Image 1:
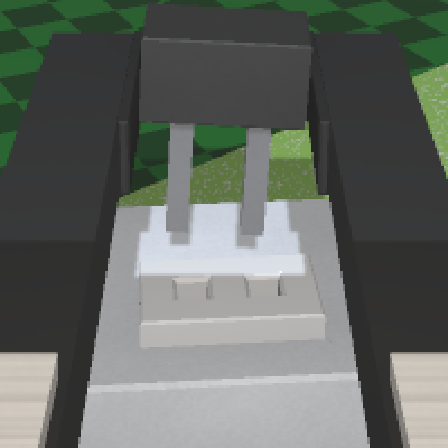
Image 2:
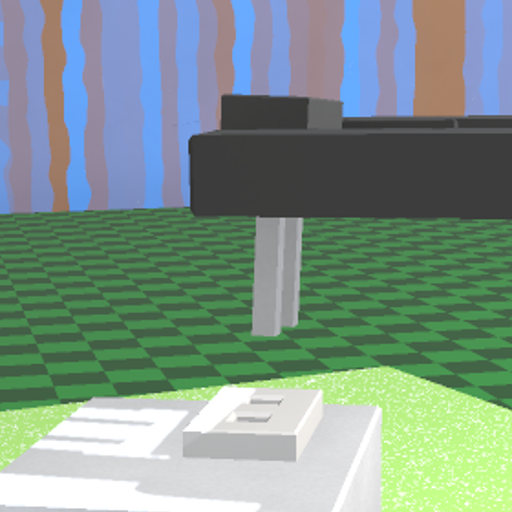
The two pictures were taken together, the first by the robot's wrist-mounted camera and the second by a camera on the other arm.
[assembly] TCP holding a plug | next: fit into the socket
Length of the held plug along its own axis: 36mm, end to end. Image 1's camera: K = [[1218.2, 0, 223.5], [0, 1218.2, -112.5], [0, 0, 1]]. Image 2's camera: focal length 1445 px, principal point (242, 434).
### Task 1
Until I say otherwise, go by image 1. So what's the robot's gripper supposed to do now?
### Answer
Swing the plug's top 3.2° left and 2.3° away from the camera, pivoting on its tip. Turn it 4.5° counterclockwise, as seen from its top. Move the plug 2 mm right and 4 mm away from the camera. Then push it straight in.
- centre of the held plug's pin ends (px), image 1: (214, 227)
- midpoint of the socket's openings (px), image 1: (228, 286)
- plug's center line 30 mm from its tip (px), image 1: (225, 57)
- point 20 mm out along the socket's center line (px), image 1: (228, 178)
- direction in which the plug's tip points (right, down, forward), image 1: [-0.06, 0.95, 0.31]
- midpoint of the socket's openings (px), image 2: (256, 407)
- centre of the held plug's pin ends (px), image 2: (275, 329)
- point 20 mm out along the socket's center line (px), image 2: (254, 285)
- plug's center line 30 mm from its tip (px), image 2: (283, 135)
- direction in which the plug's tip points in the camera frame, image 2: [-0.04, 0.98, 0.21]
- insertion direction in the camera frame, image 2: [0.02, 0.97, 0.25]
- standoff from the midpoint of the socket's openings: 13 mm
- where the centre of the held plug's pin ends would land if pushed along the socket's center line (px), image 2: (276, 412)
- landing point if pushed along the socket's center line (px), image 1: (214, 300)
